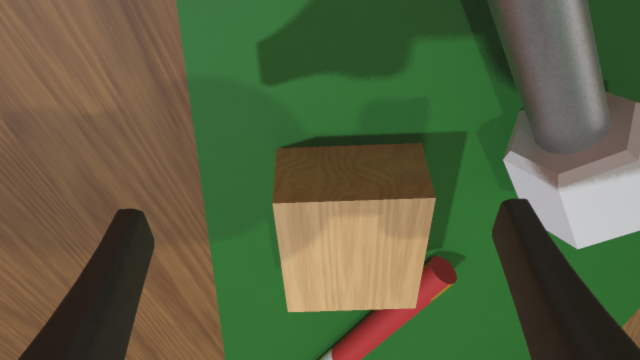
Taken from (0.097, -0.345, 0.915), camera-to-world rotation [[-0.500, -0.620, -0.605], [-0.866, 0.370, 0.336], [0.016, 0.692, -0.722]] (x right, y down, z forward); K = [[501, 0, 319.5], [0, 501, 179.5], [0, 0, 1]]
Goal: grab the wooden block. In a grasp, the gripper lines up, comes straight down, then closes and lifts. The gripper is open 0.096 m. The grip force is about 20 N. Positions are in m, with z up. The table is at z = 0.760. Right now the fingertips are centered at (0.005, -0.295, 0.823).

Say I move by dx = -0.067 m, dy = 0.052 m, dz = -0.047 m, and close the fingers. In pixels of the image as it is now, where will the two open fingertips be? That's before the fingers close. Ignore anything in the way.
(191, 268) and (399, 262)

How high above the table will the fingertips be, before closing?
0.015 m

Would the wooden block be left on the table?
Yes.

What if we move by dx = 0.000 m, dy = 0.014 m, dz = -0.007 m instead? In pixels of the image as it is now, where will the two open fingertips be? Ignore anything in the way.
(118, 224) and (443, 216)

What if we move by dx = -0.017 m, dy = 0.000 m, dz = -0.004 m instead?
(193, 248) and (508, 239)
